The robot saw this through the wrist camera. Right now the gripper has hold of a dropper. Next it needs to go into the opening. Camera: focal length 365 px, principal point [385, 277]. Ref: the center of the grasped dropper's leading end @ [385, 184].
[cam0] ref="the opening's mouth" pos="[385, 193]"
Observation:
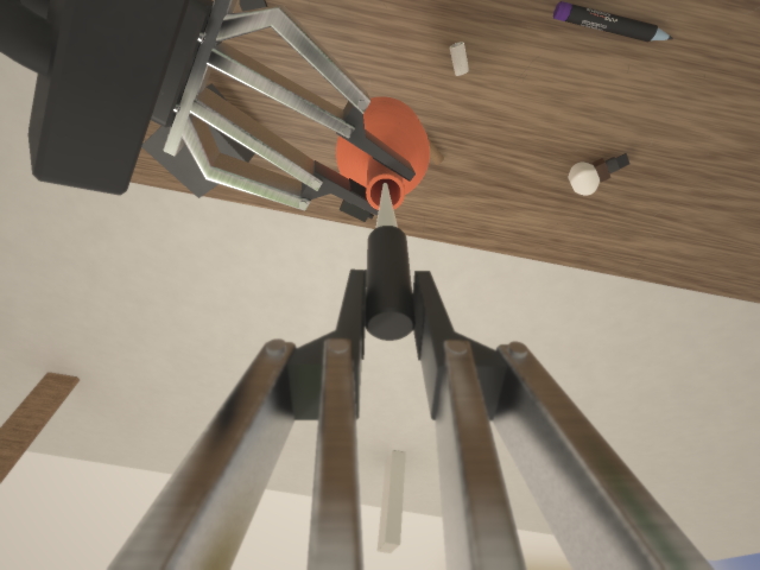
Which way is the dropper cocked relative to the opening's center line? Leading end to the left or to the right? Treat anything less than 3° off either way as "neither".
neither

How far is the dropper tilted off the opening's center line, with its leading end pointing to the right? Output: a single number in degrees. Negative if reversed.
0.9

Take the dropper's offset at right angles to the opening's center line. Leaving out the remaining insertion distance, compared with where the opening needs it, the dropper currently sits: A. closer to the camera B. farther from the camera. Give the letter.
A

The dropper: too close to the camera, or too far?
Too close

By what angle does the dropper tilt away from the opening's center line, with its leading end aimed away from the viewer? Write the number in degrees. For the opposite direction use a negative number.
-8.7

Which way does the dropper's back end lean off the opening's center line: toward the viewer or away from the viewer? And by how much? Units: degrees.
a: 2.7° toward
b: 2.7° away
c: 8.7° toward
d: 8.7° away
d
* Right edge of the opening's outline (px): [400, 192]
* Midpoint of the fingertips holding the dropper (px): [389, 292]
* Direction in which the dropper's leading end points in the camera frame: [-0.02, -0.68, 0.74]
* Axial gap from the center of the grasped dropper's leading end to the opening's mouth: 7.3 mm
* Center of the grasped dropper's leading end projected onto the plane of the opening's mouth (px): [384, 180]
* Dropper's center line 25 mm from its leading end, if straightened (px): [386, 202]
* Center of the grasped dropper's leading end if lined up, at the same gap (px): [385, 198]
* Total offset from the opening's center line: 7.7 mm
